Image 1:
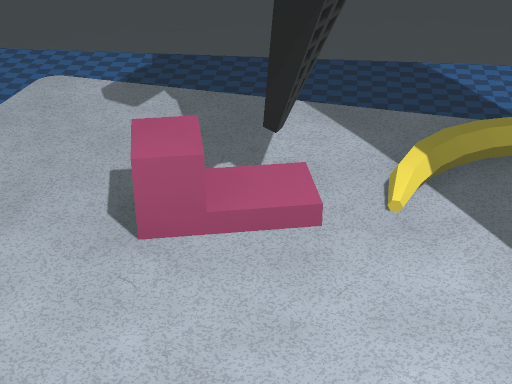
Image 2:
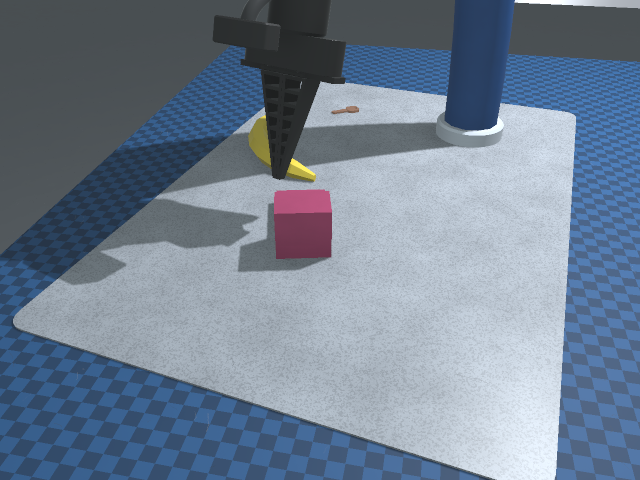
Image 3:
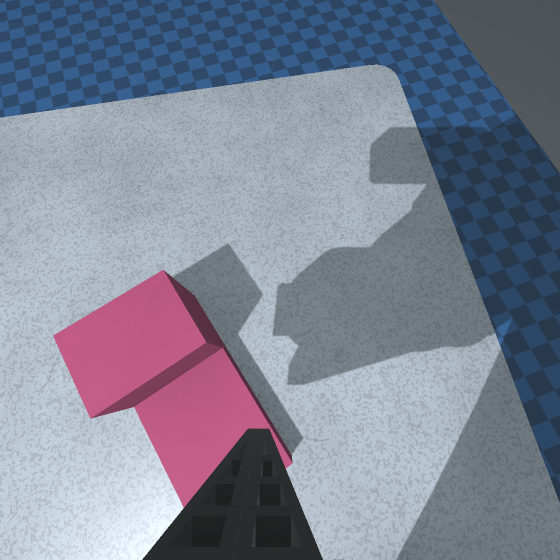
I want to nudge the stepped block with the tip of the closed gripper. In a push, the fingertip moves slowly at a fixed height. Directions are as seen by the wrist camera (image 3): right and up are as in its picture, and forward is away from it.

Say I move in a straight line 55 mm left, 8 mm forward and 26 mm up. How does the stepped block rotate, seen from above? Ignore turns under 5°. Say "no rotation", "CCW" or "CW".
no rotation

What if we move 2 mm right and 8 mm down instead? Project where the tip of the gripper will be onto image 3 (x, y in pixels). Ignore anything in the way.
(264, 457)

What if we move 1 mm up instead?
(258, 436)

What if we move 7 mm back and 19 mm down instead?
(257, 495)

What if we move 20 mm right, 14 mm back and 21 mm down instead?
(309, 515)
